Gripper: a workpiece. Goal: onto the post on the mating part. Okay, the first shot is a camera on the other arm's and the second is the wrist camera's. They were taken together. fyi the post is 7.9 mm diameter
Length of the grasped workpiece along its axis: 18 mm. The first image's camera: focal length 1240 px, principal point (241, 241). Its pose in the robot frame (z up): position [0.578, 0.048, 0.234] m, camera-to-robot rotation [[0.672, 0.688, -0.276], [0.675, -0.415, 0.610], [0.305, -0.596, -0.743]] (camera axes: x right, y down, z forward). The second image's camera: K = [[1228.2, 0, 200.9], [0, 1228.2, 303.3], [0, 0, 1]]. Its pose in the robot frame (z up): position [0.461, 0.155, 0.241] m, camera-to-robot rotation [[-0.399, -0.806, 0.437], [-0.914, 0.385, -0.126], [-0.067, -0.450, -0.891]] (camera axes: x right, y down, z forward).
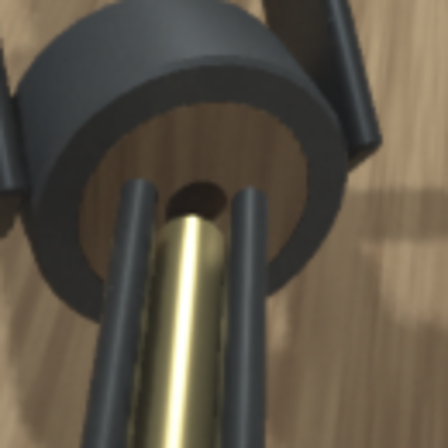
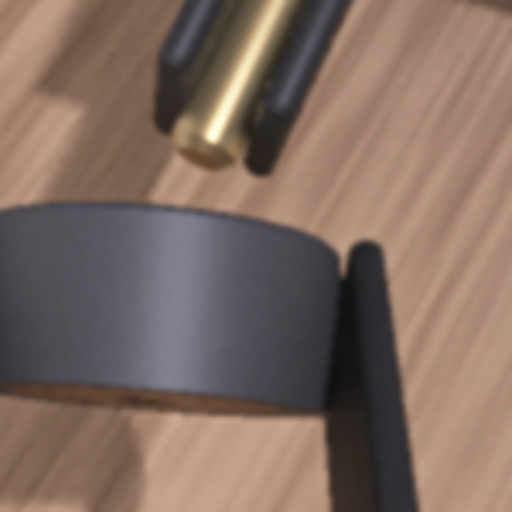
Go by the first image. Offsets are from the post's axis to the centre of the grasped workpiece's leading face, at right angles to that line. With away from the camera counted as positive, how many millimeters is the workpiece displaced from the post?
3.6 mm
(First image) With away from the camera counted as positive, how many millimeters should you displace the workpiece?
-3.6 mm
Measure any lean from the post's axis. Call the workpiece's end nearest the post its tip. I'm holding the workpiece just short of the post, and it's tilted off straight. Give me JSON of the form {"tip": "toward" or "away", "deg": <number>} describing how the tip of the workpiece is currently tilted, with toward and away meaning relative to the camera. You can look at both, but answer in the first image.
{"tip": "toward", "deg": 4.2}
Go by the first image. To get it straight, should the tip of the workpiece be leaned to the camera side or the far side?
Lean it 4.2° to the far side.
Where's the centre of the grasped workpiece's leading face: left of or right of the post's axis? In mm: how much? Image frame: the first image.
0.3 mm right
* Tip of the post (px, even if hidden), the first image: (191, 236)
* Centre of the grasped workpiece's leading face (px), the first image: (196, 208)
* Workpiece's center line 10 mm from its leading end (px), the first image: (172, 165)
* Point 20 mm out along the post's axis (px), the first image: (199, 137)
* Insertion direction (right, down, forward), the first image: [-0.02, 0.64, -0.77]
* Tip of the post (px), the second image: (198, 159)
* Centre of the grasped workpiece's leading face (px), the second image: (157, 242)
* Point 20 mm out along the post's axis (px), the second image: (121, 317)
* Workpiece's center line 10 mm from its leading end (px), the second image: (150, 330)
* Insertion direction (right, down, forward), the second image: [0.42, -0.88, 0.21]
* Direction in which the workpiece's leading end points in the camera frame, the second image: [0.08, -0.99, 0.14]
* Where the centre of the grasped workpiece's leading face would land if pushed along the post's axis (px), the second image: (194, 168)
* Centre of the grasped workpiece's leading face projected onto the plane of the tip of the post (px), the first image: (192, 260)
